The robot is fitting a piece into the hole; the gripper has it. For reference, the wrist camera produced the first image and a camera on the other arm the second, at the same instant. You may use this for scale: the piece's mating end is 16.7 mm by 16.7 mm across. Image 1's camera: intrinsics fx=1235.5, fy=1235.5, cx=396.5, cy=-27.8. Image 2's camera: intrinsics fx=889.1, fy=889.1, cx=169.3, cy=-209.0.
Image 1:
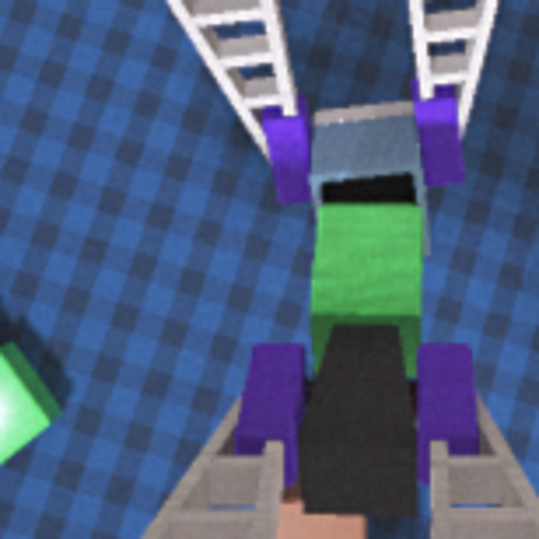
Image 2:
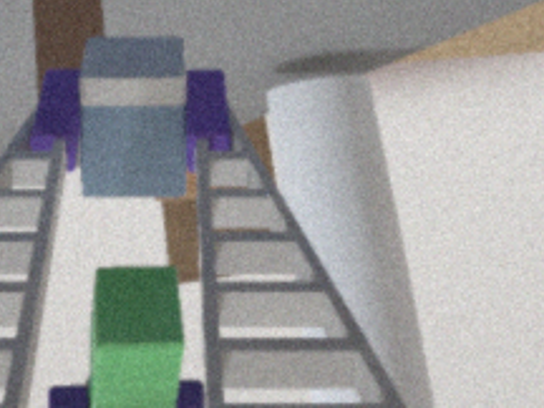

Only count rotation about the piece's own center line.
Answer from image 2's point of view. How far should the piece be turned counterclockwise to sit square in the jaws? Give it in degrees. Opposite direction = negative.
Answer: 0
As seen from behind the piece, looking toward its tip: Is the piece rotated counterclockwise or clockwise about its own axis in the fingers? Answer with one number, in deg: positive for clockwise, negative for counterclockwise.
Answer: 0
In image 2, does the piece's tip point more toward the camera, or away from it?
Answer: toward
